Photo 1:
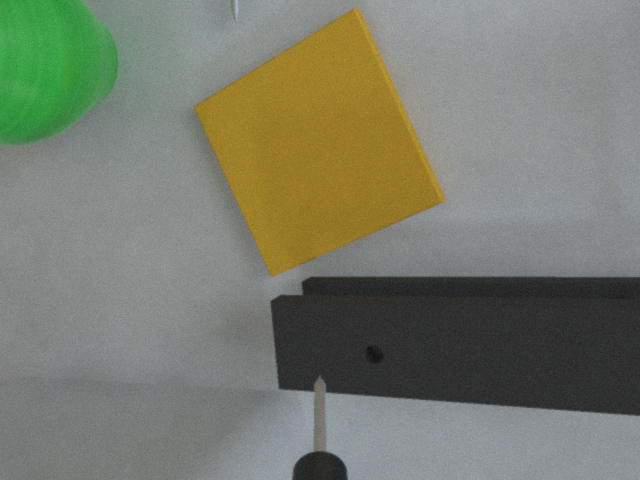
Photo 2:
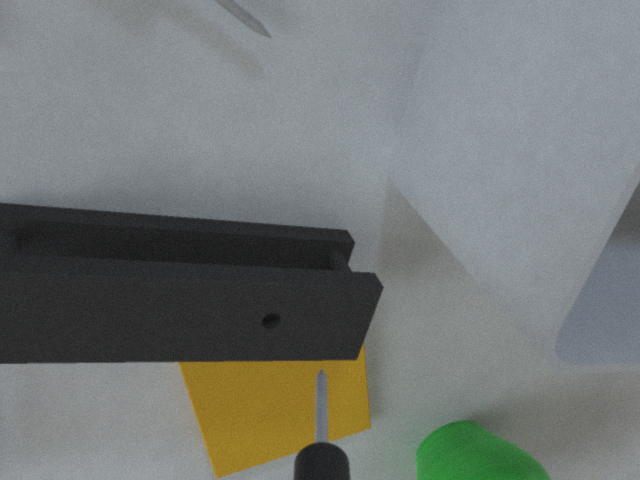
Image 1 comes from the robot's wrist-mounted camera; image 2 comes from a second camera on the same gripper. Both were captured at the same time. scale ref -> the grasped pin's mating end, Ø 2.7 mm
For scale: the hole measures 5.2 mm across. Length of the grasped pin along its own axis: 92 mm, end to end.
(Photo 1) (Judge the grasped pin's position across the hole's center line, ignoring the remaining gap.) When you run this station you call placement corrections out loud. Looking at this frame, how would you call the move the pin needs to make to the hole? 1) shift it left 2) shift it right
2
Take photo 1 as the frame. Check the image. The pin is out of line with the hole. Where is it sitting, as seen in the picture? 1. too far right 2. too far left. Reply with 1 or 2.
2
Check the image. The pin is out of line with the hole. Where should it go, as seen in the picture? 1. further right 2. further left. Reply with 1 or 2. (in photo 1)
1
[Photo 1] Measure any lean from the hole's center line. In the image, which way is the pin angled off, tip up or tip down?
Tip up
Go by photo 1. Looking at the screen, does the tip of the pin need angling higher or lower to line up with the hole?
Lower
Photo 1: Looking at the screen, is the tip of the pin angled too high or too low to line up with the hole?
Too high
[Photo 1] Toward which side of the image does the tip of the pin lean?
Left
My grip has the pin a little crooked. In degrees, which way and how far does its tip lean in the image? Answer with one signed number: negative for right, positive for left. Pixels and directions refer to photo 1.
21°
